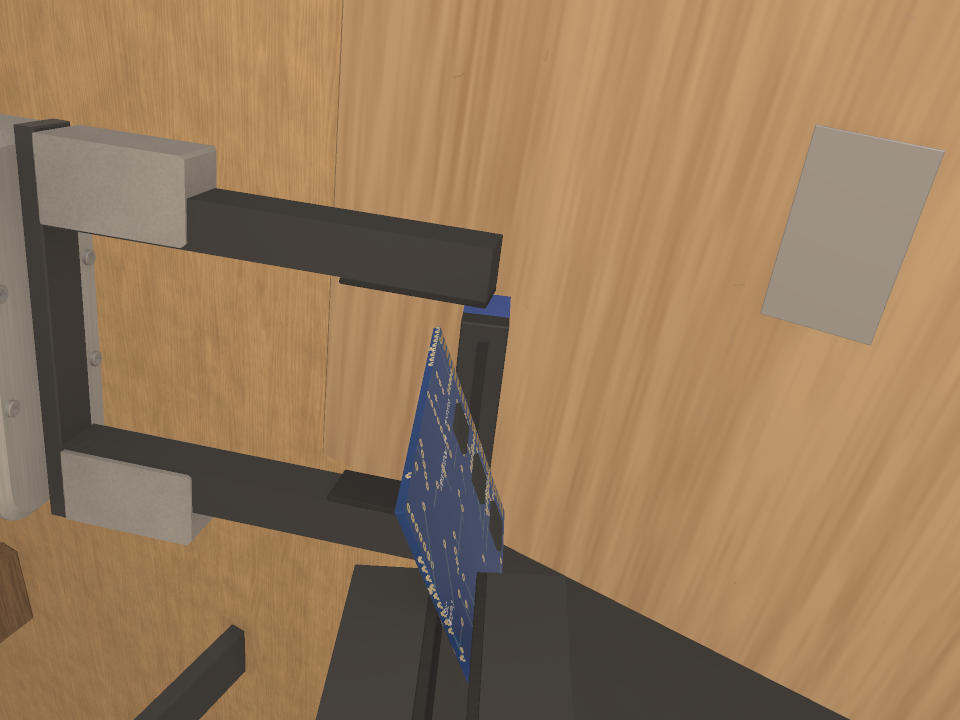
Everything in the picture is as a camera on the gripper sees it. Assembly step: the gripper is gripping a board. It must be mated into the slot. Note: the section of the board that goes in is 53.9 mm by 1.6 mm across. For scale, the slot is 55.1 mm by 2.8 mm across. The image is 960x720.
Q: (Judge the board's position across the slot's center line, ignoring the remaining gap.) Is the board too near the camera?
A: Yes
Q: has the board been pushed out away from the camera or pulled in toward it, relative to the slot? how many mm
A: pulled in toward the camera, 10.6 mm
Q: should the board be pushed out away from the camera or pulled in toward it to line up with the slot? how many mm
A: pushed out away from the camera, 10.6 mm
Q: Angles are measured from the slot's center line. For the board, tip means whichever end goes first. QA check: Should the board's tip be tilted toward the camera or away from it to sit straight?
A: The tip should be tilted 6.9° away from the camera.
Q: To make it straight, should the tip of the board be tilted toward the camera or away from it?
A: The tip should be tilted 6.9° away from the camera.
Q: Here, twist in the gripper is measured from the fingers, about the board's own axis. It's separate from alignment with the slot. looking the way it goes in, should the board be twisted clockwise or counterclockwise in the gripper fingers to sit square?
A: clockwise
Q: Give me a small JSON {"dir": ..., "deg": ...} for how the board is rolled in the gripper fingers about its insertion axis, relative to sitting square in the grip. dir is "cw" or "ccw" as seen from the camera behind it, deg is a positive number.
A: {"dir": "ccw", "deg": 17.9}
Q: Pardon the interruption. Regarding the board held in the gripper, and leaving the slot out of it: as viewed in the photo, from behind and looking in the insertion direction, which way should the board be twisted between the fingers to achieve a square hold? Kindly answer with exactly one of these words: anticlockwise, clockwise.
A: clockwise
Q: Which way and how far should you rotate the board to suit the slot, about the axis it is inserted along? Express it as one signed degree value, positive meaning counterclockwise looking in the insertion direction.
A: -22.1°
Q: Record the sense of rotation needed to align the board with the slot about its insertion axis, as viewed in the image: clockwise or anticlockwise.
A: clockwise
